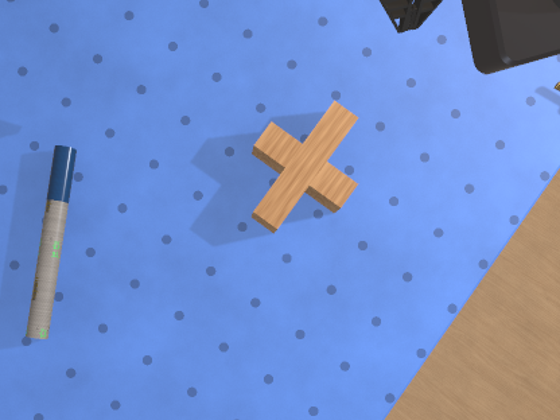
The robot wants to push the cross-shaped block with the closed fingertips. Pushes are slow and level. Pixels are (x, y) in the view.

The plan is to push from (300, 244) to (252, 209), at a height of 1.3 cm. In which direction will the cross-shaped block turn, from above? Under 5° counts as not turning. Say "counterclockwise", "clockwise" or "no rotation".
clockwise
